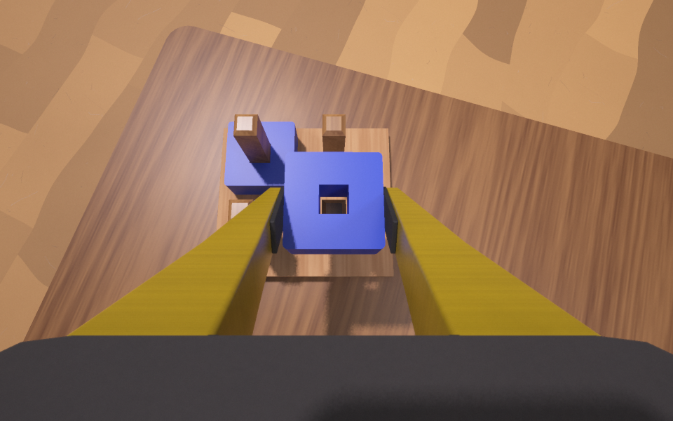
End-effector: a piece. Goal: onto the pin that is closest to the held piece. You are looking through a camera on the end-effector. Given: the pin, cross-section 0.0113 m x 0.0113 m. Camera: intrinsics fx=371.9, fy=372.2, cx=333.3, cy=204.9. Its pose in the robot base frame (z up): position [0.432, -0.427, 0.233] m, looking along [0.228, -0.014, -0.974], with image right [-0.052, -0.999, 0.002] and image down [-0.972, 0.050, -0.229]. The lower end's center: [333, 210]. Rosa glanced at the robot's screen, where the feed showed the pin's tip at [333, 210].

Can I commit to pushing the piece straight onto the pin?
Yes. It's lined up and straight, so slide it straight on.
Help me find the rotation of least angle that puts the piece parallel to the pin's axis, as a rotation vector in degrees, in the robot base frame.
[0, 0, 0]
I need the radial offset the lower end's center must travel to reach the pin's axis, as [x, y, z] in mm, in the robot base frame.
[0.2, -0.1, 0.0]
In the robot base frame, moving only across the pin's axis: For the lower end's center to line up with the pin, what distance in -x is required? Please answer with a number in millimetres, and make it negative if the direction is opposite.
-0.2
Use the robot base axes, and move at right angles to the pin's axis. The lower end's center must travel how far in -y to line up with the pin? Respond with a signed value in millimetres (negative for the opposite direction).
0.1
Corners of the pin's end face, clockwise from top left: [325, 202], [341, 202], [342, 218], [325, 218]
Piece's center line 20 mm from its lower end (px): [333, 199]
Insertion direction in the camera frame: [0.00, 0.23, 0.97]
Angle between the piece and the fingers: 37.4 degrees
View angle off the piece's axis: 12.5 degrees
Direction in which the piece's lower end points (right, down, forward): [0.00, 0.23, 0.97]
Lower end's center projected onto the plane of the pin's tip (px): [333, 210]
